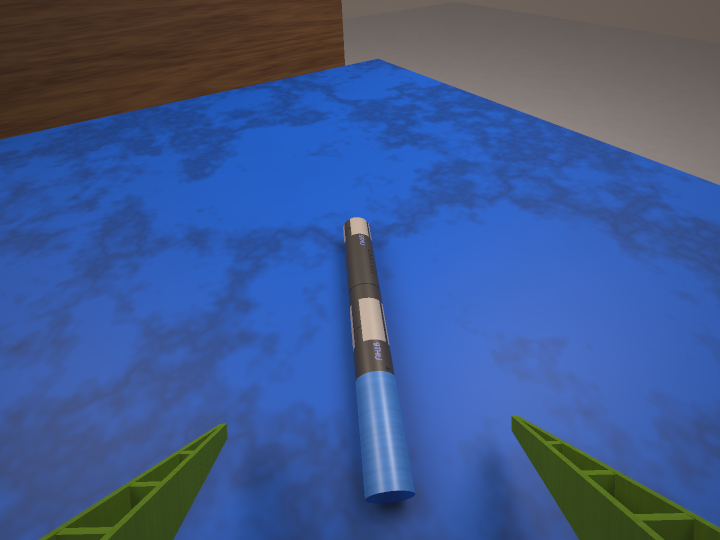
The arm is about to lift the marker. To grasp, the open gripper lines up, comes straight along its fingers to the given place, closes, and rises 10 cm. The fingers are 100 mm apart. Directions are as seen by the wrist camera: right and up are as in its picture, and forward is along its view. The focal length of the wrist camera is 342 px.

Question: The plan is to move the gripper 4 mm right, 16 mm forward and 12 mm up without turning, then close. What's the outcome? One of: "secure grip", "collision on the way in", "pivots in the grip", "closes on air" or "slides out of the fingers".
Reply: secure grip
